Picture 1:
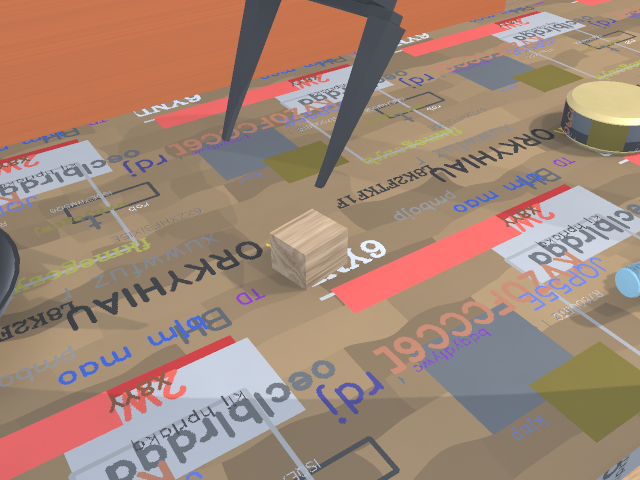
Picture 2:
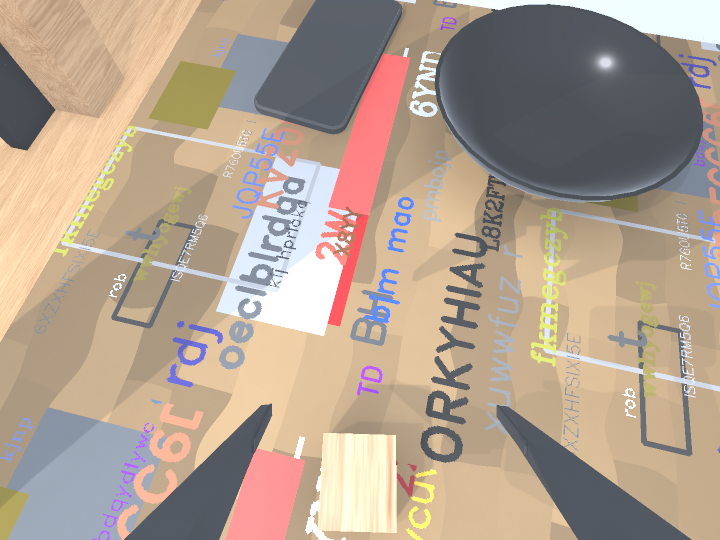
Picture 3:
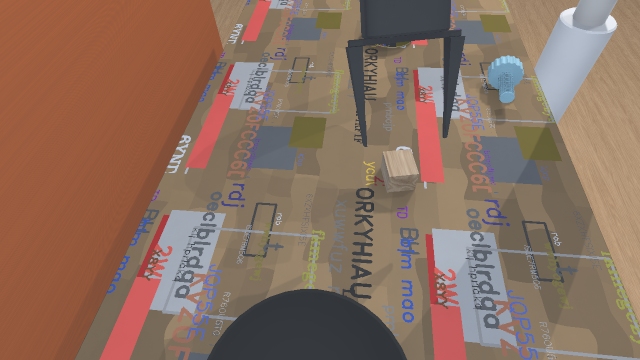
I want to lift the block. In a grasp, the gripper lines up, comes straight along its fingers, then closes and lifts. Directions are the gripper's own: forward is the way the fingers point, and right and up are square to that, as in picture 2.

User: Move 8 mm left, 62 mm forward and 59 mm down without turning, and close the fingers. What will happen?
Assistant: It's held firmly, and lifts cleanly.

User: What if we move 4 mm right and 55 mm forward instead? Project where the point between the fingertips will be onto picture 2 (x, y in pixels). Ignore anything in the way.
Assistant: (386, 363)

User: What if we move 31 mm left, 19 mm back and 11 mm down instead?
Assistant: (288, 467)

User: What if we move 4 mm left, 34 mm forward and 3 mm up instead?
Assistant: (370, 370)

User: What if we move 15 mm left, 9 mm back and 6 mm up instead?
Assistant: (340, 403)
